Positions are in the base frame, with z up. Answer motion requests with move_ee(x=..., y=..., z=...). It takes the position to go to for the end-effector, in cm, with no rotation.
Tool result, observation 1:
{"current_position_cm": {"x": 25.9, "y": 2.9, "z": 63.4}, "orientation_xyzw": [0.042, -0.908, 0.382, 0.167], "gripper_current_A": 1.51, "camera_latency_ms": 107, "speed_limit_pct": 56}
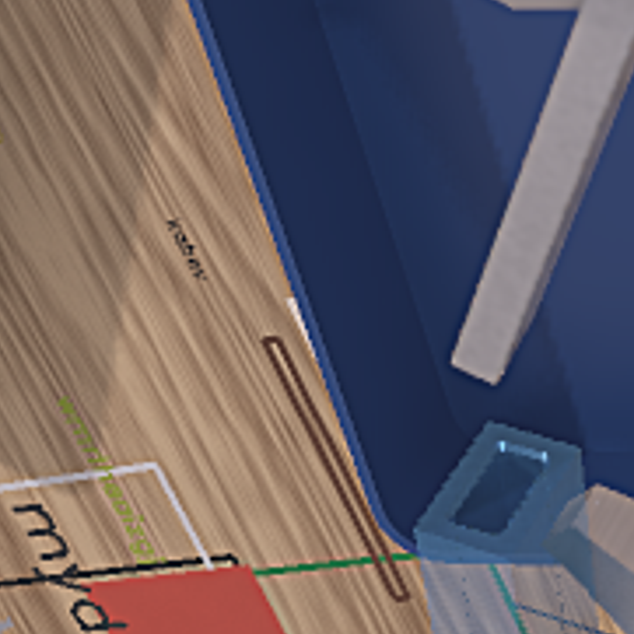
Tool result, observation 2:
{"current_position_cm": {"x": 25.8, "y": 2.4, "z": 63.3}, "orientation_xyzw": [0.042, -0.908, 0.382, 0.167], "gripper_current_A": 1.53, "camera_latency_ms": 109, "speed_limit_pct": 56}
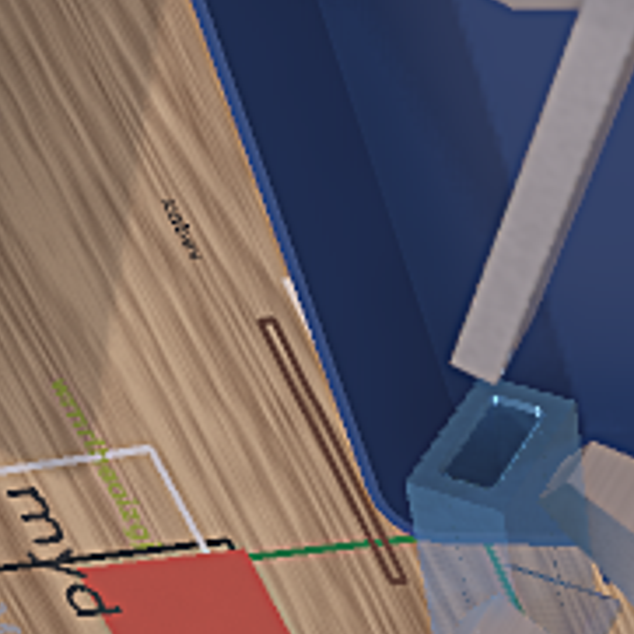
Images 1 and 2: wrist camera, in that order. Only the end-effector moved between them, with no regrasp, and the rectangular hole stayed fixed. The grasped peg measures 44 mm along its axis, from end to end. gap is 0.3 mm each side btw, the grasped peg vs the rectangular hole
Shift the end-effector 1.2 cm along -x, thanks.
move_ee(x=24.6, y=2.4, z=63.3)
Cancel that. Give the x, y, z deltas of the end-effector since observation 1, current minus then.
{"x": -0.1, "y": -0.5, "z": -0.1}
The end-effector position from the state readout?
{"x": 25.8, "y": 2.4, "z": 63.3}
